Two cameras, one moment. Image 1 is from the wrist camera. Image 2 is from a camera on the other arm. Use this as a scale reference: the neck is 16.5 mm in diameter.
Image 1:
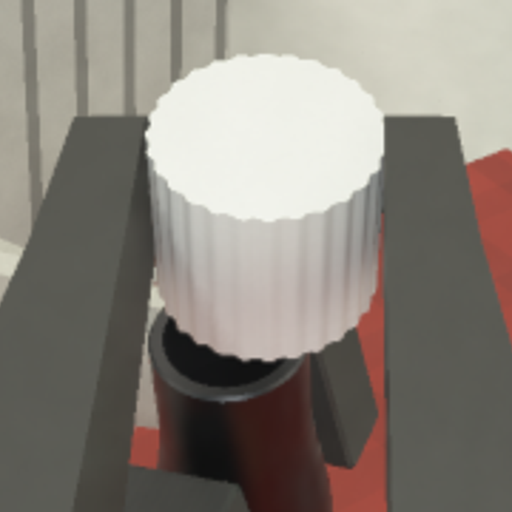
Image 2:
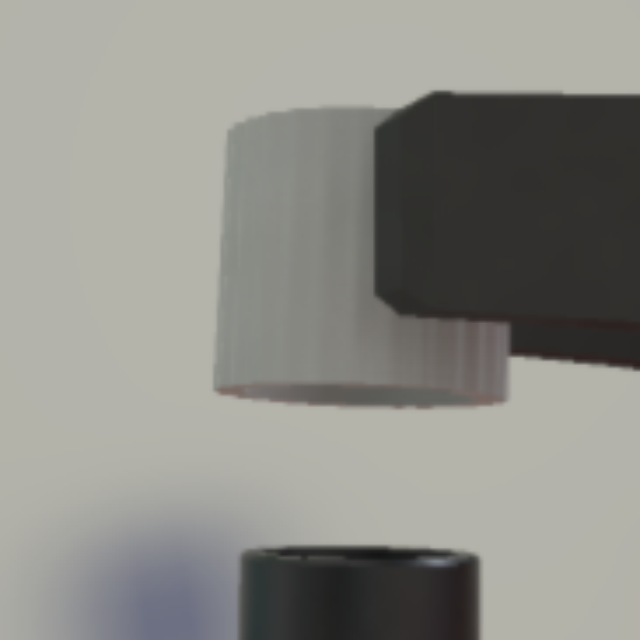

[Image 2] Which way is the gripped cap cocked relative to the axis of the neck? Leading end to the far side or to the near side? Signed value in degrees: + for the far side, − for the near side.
-2.9
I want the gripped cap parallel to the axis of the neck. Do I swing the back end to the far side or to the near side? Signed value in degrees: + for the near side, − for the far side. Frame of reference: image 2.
+2.9
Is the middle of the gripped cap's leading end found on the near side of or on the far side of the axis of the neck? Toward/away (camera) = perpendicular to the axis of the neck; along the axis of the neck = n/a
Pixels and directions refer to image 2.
far side
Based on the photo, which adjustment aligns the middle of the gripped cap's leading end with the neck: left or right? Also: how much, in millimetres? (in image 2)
0 mm
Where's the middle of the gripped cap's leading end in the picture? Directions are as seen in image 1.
(267, 273)
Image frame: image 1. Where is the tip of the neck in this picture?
(228, 335)
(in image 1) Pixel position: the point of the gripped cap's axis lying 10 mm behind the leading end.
(267, 201)
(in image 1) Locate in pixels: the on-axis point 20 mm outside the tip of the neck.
(216, 193)
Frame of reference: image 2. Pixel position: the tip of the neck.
(360, 552)
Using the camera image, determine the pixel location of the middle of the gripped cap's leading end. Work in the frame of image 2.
(360, 396)
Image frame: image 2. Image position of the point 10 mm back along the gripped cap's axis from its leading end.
(365, 259)
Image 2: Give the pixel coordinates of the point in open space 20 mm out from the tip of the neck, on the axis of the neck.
(364, 260)
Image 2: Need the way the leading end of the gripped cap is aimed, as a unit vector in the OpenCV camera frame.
[-0.03, 0.98, -0.20]
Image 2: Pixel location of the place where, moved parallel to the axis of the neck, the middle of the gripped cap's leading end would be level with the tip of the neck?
(357, 548)
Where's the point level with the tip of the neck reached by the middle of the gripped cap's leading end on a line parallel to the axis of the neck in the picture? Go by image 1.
(271, 345)
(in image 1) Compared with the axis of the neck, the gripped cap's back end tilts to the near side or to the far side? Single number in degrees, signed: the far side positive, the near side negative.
-2.3
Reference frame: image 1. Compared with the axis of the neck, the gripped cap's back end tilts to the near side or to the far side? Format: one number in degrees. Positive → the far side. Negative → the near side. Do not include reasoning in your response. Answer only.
-2.3
